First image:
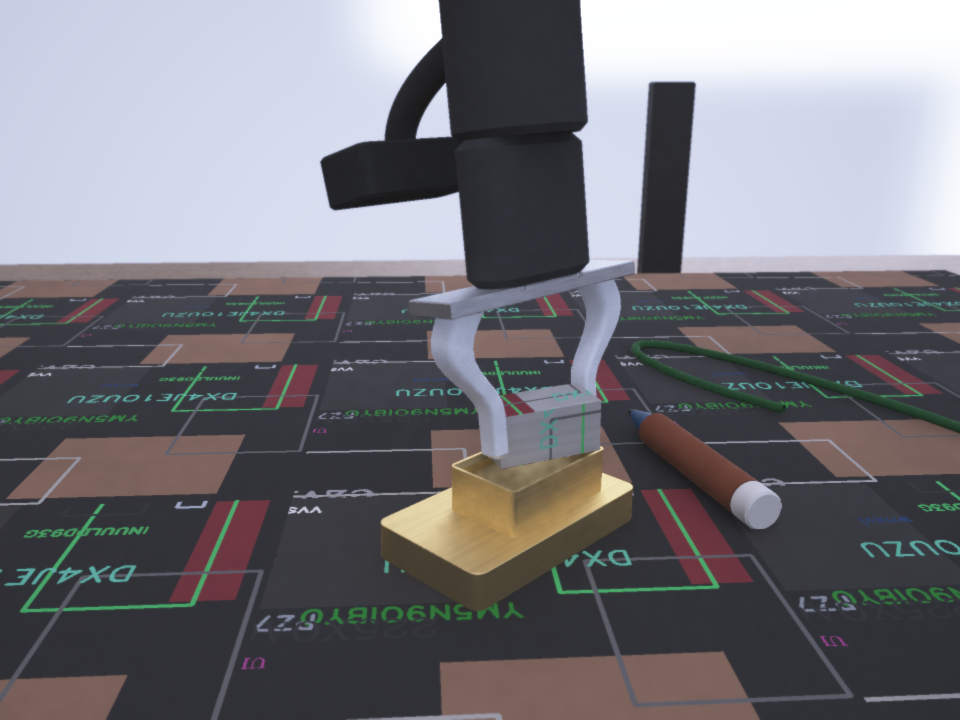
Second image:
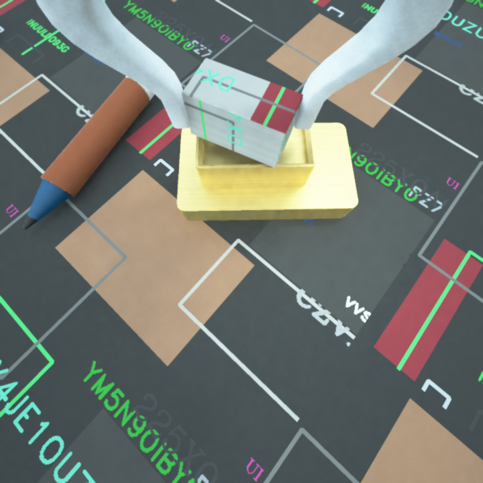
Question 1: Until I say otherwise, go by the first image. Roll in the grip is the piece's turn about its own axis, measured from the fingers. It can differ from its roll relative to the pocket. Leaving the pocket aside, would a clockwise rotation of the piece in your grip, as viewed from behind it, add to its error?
Yes

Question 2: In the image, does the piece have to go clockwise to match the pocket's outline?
No.

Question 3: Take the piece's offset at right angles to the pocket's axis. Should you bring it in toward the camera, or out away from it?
In toward the camera

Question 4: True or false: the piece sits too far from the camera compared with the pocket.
True

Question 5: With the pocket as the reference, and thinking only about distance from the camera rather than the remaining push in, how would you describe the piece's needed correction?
Closer to the camera

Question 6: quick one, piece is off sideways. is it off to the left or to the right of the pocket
to the right

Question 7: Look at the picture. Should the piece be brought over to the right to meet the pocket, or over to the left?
left

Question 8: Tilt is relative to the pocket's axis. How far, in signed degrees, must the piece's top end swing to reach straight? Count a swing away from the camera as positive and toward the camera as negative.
+2°
